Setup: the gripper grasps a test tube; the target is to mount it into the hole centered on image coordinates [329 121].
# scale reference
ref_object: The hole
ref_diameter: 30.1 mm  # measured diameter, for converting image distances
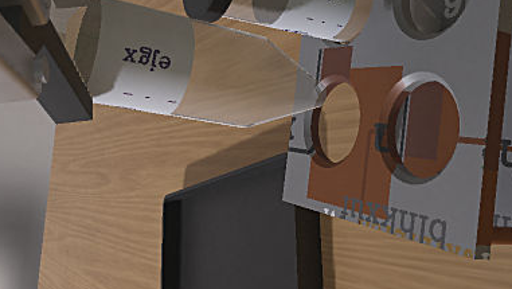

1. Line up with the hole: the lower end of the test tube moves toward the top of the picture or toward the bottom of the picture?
down

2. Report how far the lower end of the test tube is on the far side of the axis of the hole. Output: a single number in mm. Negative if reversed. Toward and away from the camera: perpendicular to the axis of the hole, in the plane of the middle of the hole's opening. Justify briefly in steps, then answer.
Leading end at (320, 96), hole at (329, 121)
Gap along the axis ≈ 18.5 mm
Pushed straight in, it lands at (365, 103)
Its miss has a component of 32.5 px nearer to the camera
Scale that way ≈ 1.75 px/mm
Offset = 32.5 / 1.75 = 18.6 mm
So: -18.6

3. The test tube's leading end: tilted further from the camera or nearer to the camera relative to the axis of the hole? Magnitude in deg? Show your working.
Leading end at (320, 96)
50 mm back along its center line: (176, 66)
If it were straight, that would be at (176, 72)
The difference has a component of 1.2 px further from the camera
At about 1.26 px/mm, that's 1.2 / 1.26 = 1.0 mm
Its tail end leans asin(1.0 / 50) = 1° that way, so its leading end points nearer to the camera
So: 1° nearer

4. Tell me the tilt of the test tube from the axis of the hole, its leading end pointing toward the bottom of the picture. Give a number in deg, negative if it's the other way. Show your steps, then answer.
Leading end at (320, 96)
50 mm back along its center line: (176, 66)
If it were straight, that would be at (176, 72)
The difference has a component of 6.7 px toward the top of the picture
At about 3.51 px/mm, that's 6.7 / 3.51 = 1.9 mm
Its tail end leans asin(1.9 / 50) = 2° that way, so its leading end points toward the bottom of the picture
So: +2

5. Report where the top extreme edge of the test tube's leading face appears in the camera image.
(322, 85)

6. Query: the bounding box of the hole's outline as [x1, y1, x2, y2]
[306, 80, 356, 162]

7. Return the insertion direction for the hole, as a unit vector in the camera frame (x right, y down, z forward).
[0.88, 0.13, 0.46]

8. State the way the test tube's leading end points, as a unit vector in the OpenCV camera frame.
[0.88, 0.17, 0.45]

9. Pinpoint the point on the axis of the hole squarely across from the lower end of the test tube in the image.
(286, 115)
